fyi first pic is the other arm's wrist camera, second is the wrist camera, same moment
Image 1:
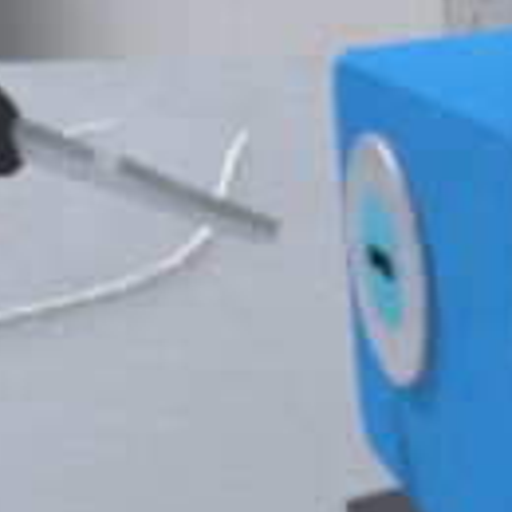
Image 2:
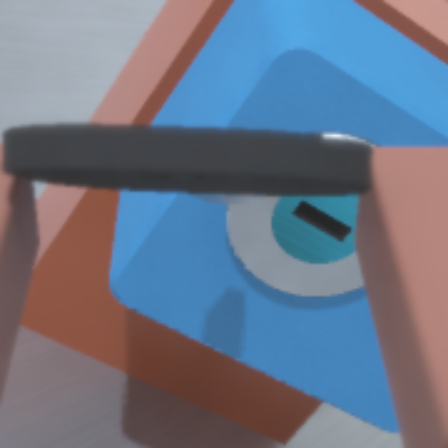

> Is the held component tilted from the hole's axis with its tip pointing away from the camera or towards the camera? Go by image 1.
Towards

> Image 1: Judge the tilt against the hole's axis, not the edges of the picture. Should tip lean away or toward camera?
away

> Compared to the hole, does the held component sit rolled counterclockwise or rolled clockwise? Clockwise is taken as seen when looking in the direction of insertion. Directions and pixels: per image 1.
Counterclockwise

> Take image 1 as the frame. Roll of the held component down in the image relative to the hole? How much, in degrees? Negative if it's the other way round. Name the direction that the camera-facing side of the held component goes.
-32

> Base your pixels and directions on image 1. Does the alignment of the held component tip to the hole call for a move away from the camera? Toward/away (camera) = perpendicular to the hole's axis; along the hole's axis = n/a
No

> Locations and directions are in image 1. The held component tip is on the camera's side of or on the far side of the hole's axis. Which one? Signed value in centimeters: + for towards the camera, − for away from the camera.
-1.3
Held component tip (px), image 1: [278, 233]
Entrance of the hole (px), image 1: [380, 261]
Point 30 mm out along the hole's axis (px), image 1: [86, 308]
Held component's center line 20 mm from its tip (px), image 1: [109, 171]
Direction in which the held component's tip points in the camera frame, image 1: [0.93, 0.34, -0.10]
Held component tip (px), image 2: [242, 196]
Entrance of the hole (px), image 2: [322, 221]
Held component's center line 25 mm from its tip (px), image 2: [221, 182]
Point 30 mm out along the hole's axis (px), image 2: [349, 361]
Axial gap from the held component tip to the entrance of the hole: 0.7 cm
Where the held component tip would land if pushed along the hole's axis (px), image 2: [240, 168]
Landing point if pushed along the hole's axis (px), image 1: [343, 224]
